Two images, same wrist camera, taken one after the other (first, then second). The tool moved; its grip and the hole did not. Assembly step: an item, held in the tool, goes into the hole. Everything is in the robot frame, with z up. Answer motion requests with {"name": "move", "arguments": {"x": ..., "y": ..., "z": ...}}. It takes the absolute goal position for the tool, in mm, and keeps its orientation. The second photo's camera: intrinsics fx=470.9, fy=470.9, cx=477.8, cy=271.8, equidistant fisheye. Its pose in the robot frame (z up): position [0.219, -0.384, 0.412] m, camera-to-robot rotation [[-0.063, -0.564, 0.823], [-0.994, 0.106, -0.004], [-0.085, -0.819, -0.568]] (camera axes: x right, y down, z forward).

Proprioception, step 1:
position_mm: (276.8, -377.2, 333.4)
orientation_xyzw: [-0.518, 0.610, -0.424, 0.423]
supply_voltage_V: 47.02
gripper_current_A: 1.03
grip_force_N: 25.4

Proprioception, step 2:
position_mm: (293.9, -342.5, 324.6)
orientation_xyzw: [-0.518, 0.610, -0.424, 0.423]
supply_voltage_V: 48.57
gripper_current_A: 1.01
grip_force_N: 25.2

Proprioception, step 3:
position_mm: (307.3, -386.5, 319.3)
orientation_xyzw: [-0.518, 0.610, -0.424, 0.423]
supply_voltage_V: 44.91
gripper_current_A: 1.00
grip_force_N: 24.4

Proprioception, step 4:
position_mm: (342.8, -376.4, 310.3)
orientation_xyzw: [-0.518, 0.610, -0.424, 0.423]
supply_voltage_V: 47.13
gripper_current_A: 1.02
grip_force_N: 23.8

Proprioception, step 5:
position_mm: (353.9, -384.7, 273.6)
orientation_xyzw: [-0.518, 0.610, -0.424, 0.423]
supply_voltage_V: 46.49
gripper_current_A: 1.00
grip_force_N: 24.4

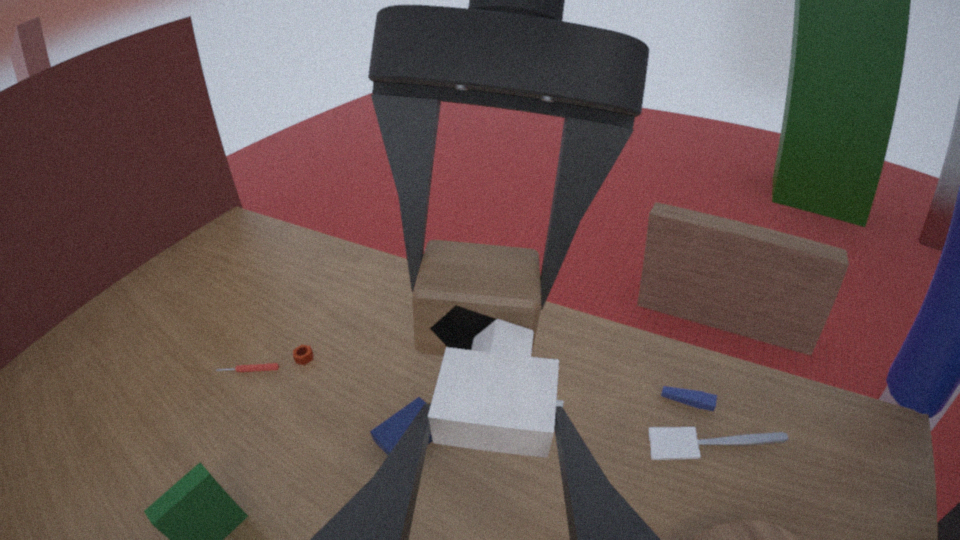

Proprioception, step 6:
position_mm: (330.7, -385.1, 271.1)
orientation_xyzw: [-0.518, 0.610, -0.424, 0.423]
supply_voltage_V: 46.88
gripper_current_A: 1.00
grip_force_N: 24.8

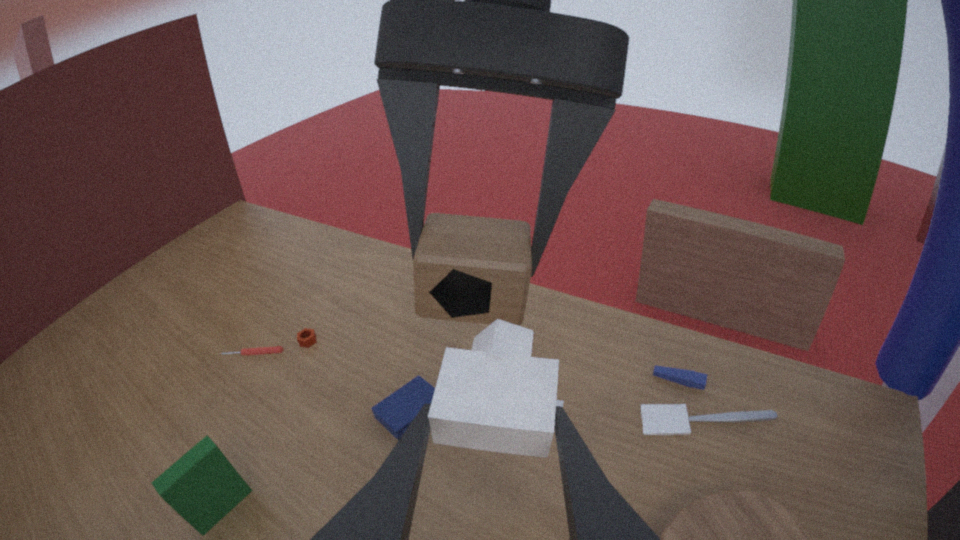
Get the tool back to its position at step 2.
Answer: {"name": "move", "arguments": {"x": 293.9, "y": -342.5, "z": 324.6}}
